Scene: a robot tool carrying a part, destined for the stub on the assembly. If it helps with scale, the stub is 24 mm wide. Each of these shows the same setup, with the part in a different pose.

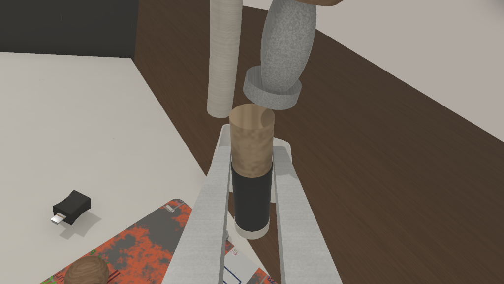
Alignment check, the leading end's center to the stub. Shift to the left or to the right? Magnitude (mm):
9 mm left

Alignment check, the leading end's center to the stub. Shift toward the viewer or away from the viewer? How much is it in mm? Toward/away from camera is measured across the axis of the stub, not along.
4 mm toward

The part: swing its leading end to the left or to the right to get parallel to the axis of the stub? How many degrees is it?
11.6° right

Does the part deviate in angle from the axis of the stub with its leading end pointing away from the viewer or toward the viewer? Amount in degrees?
0.5° away
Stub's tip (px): (251, 115)
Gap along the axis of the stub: 11 mm

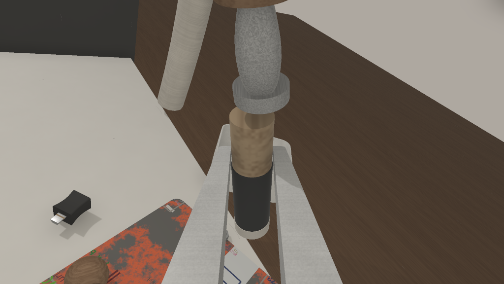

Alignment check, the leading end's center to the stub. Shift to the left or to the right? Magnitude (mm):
5 mm left

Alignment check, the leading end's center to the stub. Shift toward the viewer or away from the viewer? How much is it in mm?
3 mm toward

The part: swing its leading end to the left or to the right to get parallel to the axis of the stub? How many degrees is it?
4.6° left

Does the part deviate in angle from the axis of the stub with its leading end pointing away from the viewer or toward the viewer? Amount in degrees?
2.0° away
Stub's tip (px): (251, 115)
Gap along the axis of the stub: 9 mm

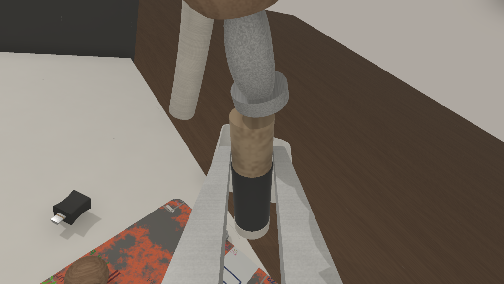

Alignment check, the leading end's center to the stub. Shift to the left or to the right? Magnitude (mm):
5 mm left

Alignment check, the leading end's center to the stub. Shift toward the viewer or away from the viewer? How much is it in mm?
2 mm toward

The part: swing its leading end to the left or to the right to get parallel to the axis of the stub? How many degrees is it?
10.9° left

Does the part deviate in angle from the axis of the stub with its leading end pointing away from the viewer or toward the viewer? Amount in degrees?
5.5° away
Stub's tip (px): (251, 115)
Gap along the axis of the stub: 9 mm

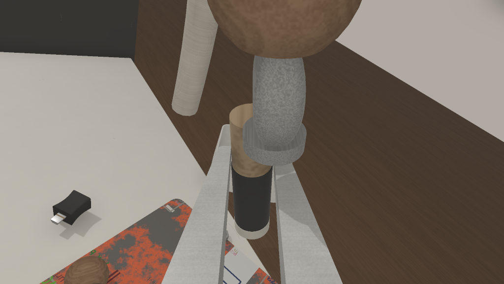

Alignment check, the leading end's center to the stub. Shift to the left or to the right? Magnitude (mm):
11 mm left

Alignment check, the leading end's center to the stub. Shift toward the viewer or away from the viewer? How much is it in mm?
24 mm away

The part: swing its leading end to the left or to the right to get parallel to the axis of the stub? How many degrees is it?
0.0°

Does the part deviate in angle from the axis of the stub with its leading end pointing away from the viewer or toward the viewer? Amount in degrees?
0.0°
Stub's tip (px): (251, 115)
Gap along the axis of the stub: 0 mm

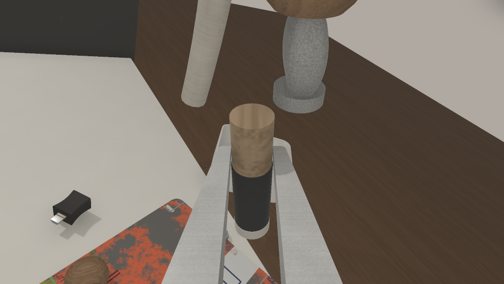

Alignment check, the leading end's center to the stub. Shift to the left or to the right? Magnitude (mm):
24 mm left

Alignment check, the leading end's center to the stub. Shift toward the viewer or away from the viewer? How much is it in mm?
18 mm toward

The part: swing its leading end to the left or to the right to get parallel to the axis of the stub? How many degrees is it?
0.0°

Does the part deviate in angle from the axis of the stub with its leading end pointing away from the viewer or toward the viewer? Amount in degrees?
0.0°
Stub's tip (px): (251, 115)
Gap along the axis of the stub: 0 mm

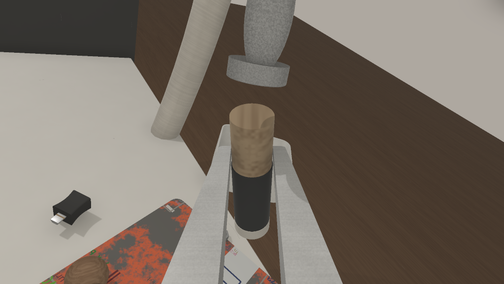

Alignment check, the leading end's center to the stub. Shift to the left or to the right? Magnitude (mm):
2 mm left

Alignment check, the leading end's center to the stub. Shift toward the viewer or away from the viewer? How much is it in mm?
3 mm away

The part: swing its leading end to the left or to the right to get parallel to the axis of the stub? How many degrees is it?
9.2° right

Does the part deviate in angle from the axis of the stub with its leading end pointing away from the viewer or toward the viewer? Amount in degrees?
17.6° toward
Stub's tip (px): (251, 115)
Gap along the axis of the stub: 22 mm
